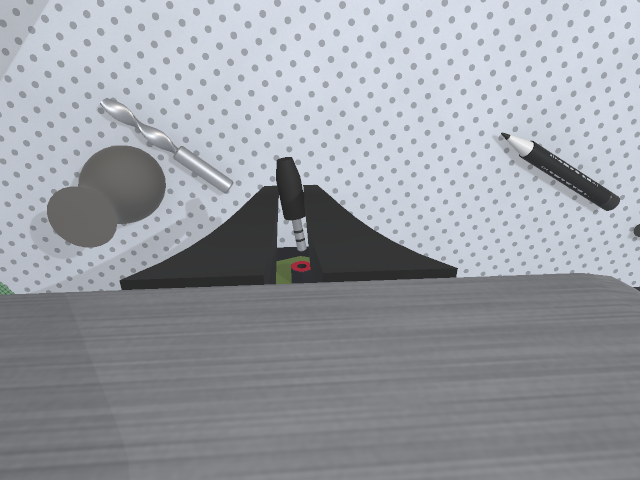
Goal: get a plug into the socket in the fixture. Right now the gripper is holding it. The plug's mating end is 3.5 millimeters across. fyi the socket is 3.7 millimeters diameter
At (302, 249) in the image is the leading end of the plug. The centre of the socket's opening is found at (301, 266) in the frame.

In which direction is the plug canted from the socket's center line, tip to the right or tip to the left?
right

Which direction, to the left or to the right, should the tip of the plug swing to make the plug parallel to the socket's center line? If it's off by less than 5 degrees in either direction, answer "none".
left
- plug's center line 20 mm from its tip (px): (292, 200)

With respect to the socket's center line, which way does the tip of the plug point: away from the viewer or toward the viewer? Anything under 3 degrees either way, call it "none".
none
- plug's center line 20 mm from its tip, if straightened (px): (301, 199)
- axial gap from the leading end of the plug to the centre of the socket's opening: 6.5 mm

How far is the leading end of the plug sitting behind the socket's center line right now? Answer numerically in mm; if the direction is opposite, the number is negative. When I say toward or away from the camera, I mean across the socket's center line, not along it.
0.8

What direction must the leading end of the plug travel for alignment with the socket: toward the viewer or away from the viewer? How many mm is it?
0.8 mm toward
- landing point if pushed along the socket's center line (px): (302, 265)
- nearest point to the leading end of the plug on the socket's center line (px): (301, 250)
